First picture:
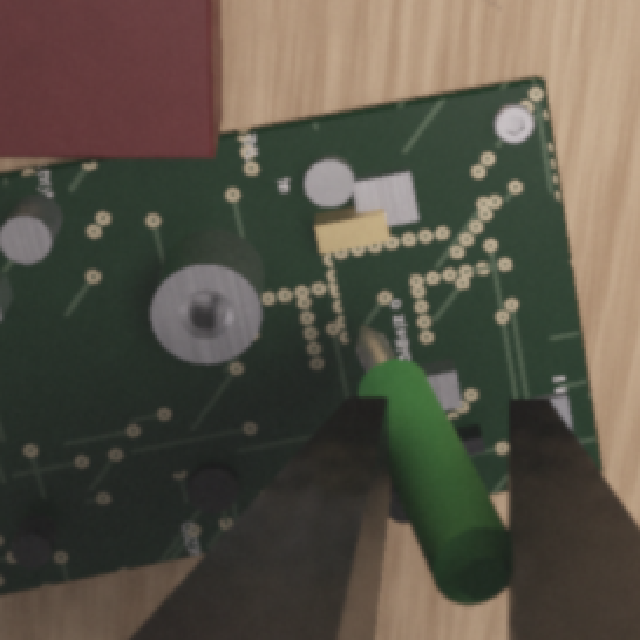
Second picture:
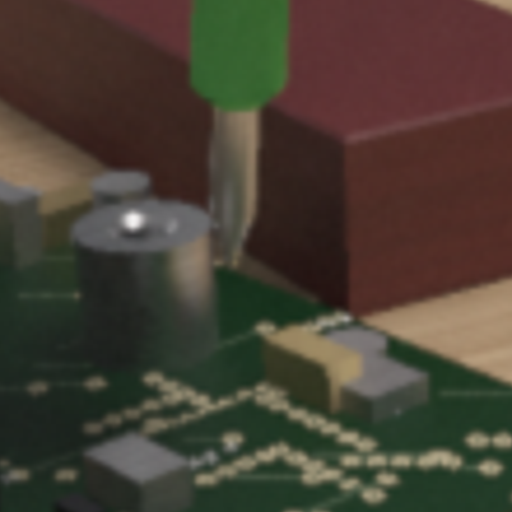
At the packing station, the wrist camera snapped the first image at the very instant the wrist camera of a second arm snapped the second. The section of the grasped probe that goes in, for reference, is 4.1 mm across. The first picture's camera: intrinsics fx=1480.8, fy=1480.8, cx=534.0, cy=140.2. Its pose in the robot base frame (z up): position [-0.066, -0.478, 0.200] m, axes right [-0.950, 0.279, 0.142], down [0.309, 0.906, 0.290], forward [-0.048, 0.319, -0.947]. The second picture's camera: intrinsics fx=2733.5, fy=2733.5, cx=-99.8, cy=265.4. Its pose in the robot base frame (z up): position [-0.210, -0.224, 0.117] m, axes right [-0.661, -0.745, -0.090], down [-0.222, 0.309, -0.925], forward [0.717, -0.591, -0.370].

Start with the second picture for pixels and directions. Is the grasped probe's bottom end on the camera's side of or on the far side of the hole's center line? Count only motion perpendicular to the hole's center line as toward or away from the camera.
camera's side

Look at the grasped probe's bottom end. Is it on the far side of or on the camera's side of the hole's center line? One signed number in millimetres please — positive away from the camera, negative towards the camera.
-18.6

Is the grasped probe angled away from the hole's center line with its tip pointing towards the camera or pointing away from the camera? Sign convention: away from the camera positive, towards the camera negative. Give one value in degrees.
8

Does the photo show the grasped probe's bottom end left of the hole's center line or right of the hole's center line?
right

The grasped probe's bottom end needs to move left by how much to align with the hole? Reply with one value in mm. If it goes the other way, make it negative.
8.3

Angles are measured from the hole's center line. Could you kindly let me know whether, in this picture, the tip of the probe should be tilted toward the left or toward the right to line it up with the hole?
The tip should be tilted toward the right.
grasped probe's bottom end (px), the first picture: [362, 327]
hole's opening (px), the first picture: [206, 314]
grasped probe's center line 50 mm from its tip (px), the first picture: [455, 523]
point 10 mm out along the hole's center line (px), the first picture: [201, 346]
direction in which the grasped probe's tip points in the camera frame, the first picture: [-0.29, -0.28, 0.91]
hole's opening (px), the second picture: [141, 226]
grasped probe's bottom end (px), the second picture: [229, 267]
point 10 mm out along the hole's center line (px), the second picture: [136, 133]
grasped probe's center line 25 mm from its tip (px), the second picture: [239, 26]
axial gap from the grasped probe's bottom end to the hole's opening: 2.6 mm
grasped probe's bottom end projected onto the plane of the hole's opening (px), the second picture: [231, 292]
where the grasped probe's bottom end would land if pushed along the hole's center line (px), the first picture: [362, 319]

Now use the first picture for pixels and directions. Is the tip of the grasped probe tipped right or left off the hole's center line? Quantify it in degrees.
left, 9°

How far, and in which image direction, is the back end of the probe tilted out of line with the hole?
9° to the right

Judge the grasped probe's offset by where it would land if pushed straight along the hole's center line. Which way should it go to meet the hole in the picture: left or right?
Left
